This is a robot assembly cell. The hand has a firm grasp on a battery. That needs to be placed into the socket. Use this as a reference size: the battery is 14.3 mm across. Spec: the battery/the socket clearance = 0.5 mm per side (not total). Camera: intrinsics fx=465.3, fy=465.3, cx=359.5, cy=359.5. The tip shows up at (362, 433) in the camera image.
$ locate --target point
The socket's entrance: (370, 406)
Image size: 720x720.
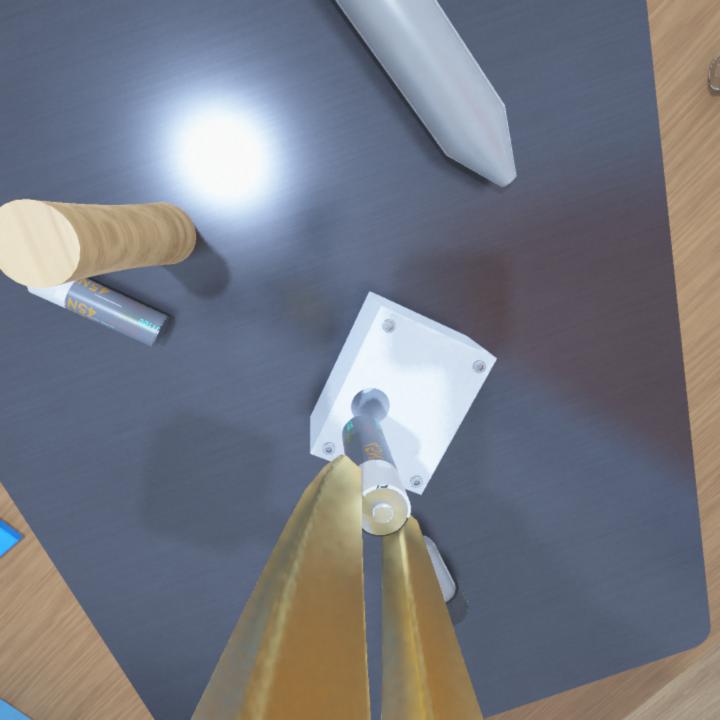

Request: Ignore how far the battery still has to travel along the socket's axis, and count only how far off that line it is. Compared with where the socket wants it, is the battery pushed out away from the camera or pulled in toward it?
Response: Pushed out
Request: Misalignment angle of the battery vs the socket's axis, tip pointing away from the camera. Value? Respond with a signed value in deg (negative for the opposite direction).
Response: 3
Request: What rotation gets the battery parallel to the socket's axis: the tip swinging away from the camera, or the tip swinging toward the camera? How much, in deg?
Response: Toward, 3°
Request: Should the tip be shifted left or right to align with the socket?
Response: Right
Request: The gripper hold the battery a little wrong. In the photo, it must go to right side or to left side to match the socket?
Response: Right side
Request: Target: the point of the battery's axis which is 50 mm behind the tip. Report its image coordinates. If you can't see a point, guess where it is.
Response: (382, 511)
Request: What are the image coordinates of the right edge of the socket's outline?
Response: (389, 401)
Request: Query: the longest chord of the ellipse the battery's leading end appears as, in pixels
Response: 41 px
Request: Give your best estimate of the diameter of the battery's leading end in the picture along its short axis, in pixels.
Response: 38 px
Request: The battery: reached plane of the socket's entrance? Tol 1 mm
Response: No
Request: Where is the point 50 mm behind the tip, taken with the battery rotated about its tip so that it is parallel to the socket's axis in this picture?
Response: (382, 521)
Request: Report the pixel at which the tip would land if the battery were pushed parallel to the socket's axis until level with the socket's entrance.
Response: (357, 413)
